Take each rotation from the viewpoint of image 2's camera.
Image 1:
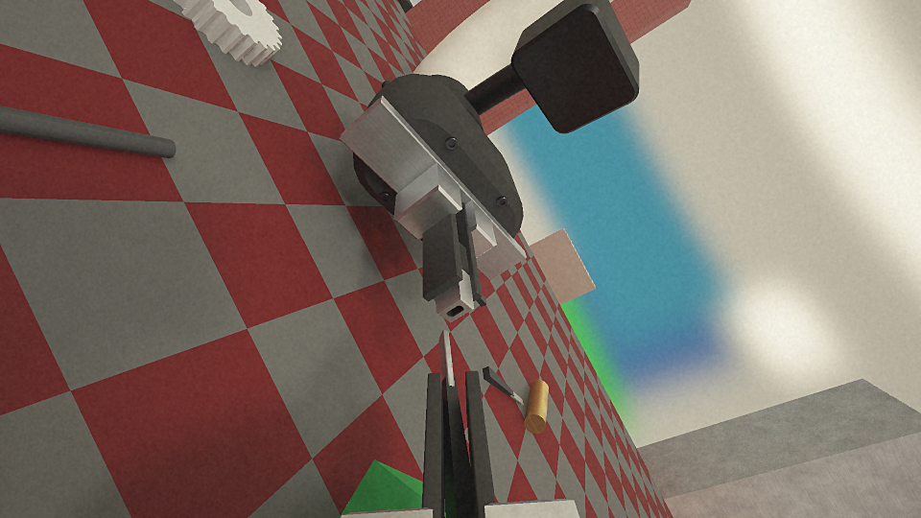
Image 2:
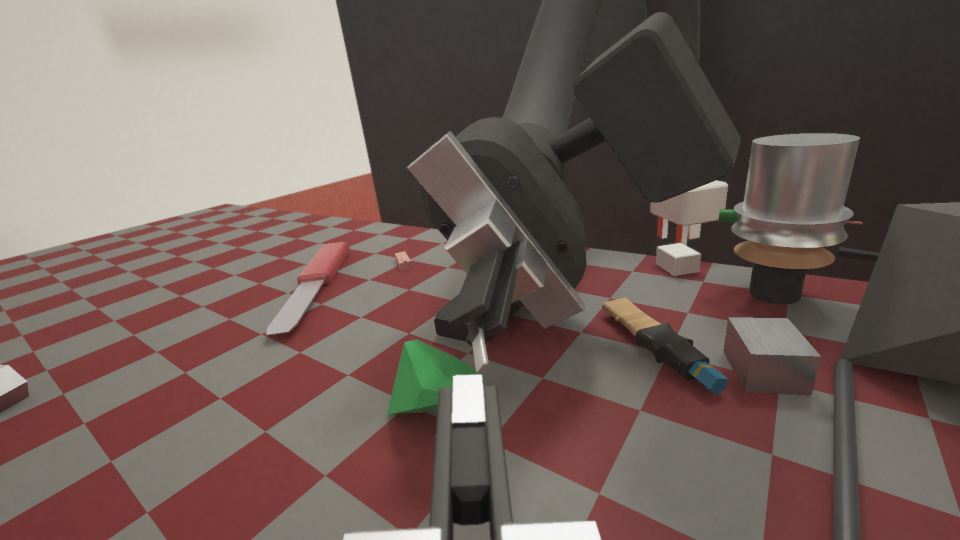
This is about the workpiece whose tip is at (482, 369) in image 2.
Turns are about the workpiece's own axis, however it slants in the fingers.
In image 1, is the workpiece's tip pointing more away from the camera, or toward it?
away

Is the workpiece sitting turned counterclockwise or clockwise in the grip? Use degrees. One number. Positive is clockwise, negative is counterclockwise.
-20
